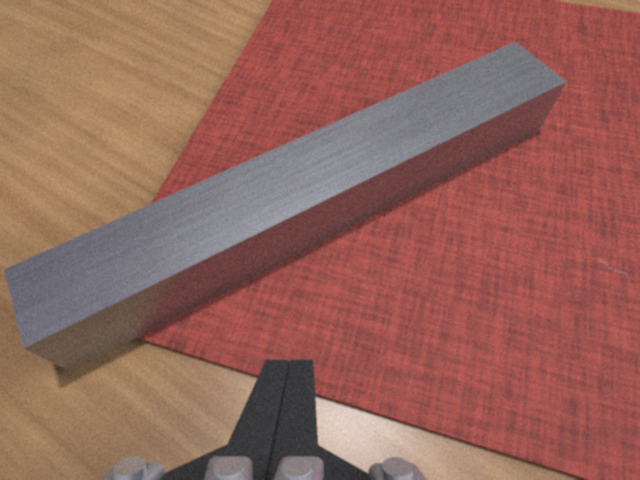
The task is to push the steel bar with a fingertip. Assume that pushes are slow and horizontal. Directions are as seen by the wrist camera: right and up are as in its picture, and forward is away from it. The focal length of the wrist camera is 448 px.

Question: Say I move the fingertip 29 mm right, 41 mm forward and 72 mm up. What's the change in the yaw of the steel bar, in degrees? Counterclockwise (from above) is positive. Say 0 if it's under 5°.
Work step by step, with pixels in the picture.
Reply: The push goes from [290, 400] to [380, 152].
In the picture, it goes mostly up.
The center of mass is at [319, 187].
The push's line passes right of the center of mass.
Pushing up, right of the center of mass, turns it counterclockwise.
Answer: 11
